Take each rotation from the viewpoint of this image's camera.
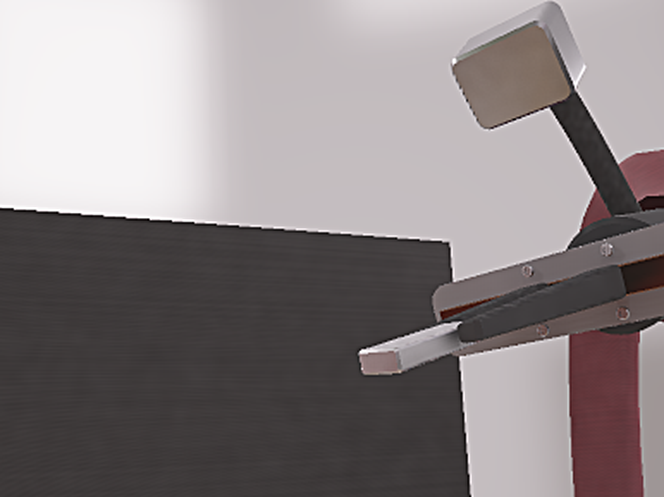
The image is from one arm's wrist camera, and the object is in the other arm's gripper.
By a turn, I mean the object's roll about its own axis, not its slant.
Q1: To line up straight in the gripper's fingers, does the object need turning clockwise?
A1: no

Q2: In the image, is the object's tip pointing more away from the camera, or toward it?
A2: toward

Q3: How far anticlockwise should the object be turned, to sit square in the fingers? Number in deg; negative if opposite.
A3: 6
